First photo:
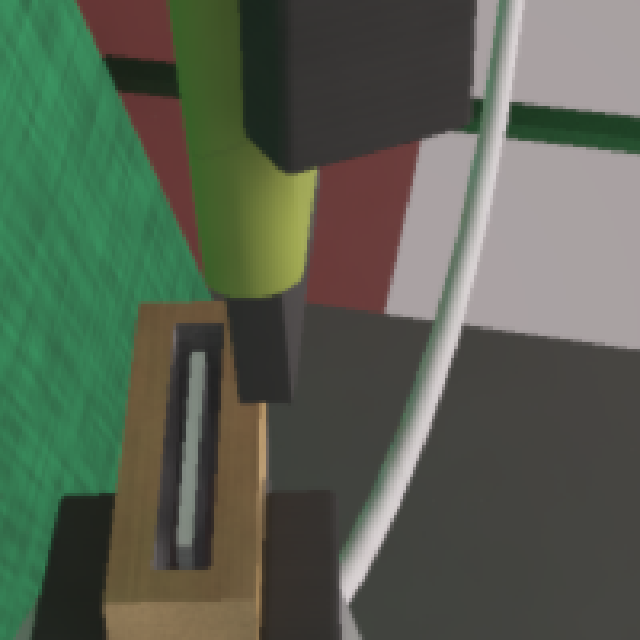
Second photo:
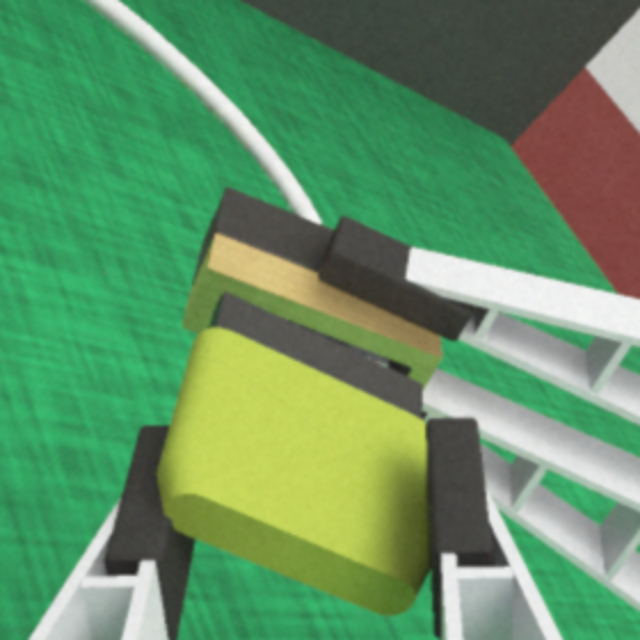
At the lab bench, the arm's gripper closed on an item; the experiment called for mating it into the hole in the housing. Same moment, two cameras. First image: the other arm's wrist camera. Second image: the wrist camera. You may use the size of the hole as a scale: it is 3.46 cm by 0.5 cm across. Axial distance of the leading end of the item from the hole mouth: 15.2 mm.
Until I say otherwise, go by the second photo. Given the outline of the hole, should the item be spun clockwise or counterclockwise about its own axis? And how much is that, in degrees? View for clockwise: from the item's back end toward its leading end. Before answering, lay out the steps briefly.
Across its leading end, its midline runs from (219, 300) to (415, 392)
Matched to the hole, that would run from (215, 306) to (419, 386)
So it's rolled about 4° clockwise
Answer: Counterclockwise, 4°
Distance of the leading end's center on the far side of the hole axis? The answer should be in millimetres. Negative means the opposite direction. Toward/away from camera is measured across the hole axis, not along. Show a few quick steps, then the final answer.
The second photo: leading end at (319, 347), hole at (312, 343)
The first photo: leading end at (283, 284), hole at (191, 435)
Let g be the gap along the axis, d the offset away from the second photo's camera, and s the offset to the right in the second photo
s ≈ 1.1 mm
In the second photo it looks 0.6 mm out along the axis: 0.53 g + 0.85 d = 0.6
In the first photo it looks 12.4 mm out along the axis: 0.77 g - 0.16 d - 0.62 s = 12.4
Solving: g = 15.2 mm, d = -8.8 mm
Answer: -8.8
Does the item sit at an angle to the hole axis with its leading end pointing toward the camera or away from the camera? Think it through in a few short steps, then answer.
If it were straight, the item would be seen about 32° from end-on
It's seen about 35° from end-on
Its back end leans 35 - 32 = 3° away from the camera, so its leading end points toward the camera
Answer: Toward
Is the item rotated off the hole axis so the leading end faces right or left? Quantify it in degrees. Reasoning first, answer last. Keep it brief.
Leading end at (319, 347)
30 mm back along its center line: (302, 476)
If it were straight, that would be at (311, 468)
The difference has a component of 8.4 px left
At about 7.54 px/mm, that's 8.4 / 7.54 = 1.1 mm
Its back end leans asin(1.1 / 30) = 2° that way, so its leading end points right
Answer: Right, 2°
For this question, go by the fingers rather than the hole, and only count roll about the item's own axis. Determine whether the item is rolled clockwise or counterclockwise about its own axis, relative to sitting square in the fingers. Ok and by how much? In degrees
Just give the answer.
Clockwise, 31°
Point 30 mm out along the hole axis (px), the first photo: (170, 150)
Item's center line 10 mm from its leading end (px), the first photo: (273, 185)
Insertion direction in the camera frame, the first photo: [0.01, 0.80, 0.60]
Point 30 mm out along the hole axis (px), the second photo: (305, 452)
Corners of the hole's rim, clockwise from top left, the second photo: (221, 294), (412, 367), (400, 389), (210, 317)
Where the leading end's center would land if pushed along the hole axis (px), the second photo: (322, 297)
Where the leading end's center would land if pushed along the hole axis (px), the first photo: (287, 420)
